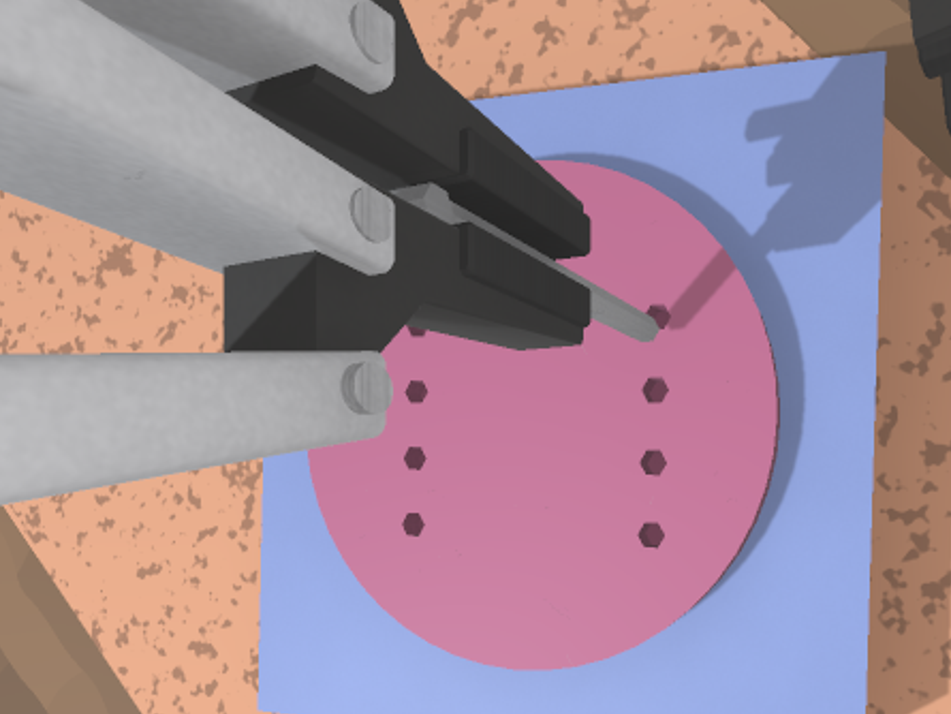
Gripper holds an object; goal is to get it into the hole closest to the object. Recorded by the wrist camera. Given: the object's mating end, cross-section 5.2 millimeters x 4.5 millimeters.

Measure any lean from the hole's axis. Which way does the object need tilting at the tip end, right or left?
Left
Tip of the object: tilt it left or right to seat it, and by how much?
Left by 8°
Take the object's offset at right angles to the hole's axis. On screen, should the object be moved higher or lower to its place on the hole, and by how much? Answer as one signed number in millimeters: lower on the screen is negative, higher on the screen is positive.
+4.1 mm
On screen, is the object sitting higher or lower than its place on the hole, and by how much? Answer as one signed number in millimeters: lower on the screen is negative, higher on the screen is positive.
-4.1 mm
